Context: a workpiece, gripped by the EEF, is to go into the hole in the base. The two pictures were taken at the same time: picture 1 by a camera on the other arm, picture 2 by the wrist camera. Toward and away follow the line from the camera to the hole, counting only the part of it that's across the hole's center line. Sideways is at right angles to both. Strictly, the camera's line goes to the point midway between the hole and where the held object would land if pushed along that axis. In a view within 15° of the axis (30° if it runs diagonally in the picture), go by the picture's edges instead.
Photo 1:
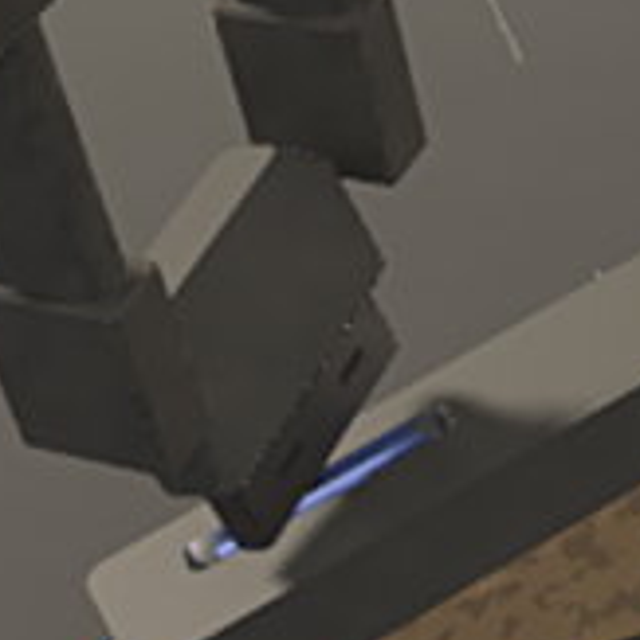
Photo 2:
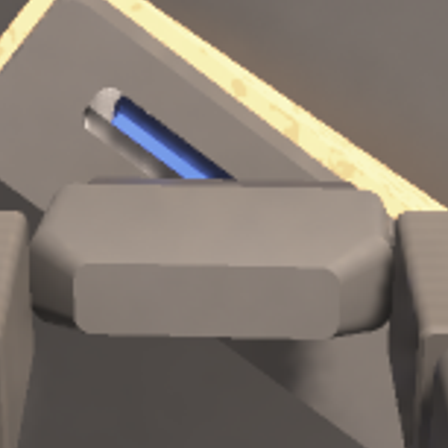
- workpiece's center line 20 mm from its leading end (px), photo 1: (242,314)
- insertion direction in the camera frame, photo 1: [0.35, 0.77, 0.54]
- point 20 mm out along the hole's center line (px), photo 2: (203,235)
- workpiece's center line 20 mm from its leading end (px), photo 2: (213,258)
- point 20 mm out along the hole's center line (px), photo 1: (245,350)
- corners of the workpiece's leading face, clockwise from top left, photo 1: (367,341), (405,342), (271,554), (231,551)
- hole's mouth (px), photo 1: (318,487)

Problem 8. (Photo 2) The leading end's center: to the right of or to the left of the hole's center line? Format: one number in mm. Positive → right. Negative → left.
2.6

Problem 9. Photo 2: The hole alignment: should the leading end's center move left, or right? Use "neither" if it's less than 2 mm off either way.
left
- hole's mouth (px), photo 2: (200,183)

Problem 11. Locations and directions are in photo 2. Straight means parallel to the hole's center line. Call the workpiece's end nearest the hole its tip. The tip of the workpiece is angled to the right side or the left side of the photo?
It is angled to the right side.
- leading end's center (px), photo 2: (223,200)
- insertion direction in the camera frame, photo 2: [-0.02, -0.17, 0.99]
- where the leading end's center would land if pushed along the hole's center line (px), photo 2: (222,190)
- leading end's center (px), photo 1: (321,443)
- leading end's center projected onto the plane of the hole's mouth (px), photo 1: (336,472)
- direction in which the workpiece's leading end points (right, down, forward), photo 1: [0.37, 0.71, 0.60]

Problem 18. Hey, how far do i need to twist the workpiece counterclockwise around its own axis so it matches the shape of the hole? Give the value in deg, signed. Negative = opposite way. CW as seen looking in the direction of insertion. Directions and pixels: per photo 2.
-38

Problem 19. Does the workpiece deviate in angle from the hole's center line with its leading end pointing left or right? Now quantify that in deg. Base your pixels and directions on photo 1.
3° right

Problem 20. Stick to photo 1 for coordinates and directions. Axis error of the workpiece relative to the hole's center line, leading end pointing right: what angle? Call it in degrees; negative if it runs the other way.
3
